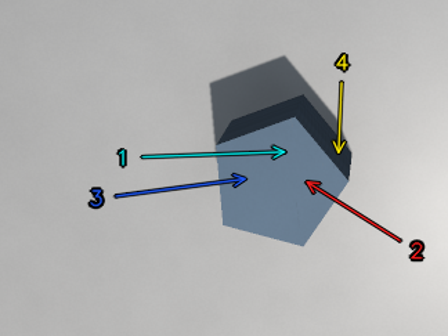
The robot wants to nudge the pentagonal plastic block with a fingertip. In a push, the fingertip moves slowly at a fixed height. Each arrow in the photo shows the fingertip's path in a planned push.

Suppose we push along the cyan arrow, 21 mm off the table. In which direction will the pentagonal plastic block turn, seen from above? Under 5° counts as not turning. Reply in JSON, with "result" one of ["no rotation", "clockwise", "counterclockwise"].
{"result": "clockwise"}
